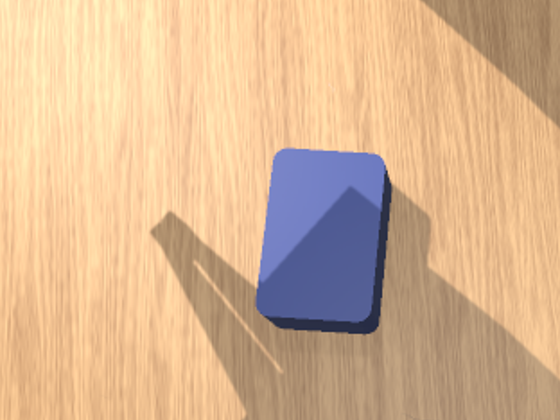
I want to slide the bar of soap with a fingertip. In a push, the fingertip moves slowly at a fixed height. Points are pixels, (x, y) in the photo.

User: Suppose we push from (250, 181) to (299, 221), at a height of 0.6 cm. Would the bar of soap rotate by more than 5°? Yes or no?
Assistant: Yes
